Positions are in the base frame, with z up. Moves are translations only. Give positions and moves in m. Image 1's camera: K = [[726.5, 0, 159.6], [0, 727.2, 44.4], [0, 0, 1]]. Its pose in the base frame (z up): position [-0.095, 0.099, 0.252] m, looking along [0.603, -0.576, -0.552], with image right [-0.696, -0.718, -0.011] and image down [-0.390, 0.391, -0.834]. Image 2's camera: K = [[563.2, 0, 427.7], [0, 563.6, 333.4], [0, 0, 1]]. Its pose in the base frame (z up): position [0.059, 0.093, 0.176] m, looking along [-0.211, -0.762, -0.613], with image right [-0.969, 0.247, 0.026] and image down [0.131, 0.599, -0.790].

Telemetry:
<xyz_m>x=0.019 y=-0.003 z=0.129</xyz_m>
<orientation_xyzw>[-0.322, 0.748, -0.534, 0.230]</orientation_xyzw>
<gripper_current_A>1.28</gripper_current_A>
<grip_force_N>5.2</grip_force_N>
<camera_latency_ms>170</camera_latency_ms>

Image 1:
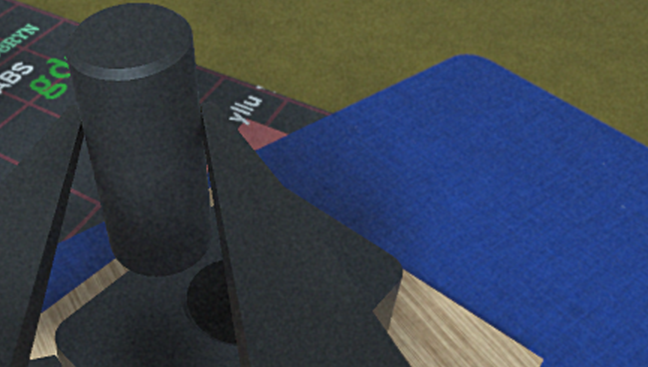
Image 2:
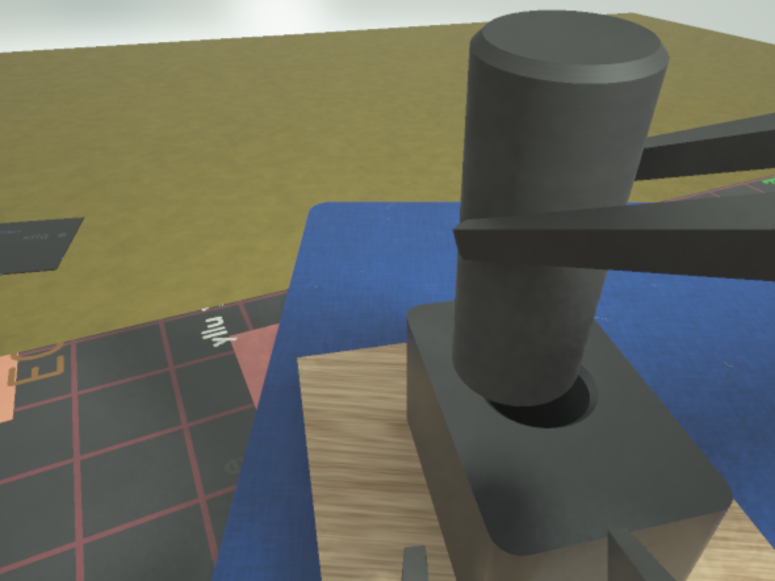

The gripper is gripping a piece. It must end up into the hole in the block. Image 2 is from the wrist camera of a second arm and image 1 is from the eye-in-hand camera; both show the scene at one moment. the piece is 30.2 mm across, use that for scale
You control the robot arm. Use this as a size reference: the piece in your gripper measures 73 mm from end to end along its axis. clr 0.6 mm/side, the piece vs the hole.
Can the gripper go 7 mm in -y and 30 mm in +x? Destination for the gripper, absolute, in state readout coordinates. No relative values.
x=0.049 y=-0.010 z=0.129

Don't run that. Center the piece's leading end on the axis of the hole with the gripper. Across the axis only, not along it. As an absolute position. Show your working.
Now at x=0.019 y=-0.003 z=0.129
Move by x=-0.017 y=-0.016 z=0.000
x: 0.019 - 0.017 = 0.002
y: -0.003 - 0.016 = -0.019
z: 0.129 + 0.000 = 0.129
Answer: x=0.002 y=-0.019 z=0.129
